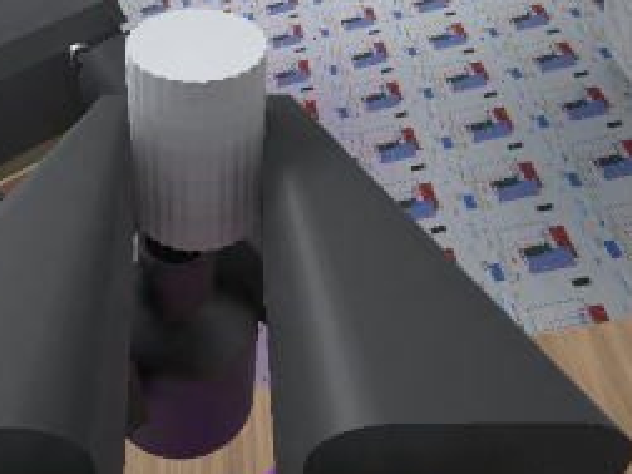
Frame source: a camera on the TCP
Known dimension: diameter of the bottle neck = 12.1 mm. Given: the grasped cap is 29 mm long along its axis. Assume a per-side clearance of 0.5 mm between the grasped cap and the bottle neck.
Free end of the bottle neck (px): [176, 238]
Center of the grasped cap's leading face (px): [197, 207]
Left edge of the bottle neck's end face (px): [137, 239]
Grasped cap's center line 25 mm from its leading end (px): [196, 65]
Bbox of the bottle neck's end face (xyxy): [137, 209, 215, 269]
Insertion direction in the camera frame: [0.00, 0.76, 0.66]
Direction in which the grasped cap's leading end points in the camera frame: [0.00, 0.83, 0.56]
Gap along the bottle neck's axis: 7.4 mm
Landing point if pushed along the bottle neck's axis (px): [198, 239]
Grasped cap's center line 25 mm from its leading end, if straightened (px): [197, 79]
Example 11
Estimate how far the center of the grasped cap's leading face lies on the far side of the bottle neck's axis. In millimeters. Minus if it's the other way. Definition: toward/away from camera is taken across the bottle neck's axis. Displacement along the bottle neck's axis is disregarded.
-0.3
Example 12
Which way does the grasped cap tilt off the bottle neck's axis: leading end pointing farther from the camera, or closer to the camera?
Closer
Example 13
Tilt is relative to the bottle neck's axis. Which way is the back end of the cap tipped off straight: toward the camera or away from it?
The back end is tipped away from the camera.
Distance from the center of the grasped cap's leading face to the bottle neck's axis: 3.3 mm
